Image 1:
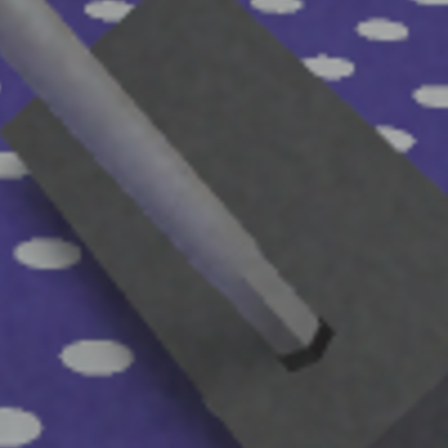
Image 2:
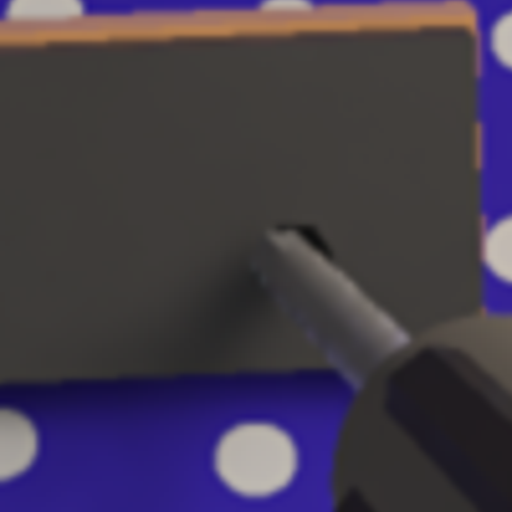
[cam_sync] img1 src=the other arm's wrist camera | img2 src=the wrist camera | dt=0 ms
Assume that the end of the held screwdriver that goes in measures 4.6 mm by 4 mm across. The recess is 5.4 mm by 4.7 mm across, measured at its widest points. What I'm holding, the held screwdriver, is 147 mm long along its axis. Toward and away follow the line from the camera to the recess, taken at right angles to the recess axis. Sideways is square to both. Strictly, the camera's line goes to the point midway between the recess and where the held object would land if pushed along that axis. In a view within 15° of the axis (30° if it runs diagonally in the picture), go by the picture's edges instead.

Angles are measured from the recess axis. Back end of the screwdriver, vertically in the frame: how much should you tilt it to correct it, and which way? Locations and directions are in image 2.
2°, down

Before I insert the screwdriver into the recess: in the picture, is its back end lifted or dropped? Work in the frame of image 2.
Lifted

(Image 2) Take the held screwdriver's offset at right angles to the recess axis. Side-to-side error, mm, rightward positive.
-1.4 mm

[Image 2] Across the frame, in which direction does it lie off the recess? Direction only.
left

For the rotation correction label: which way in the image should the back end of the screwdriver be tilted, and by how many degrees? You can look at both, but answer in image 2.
Left, 6°

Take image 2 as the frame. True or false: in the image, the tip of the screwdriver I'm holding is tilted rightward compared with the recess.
False

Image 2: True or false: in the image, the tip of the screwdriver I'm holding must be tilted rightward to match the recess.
True
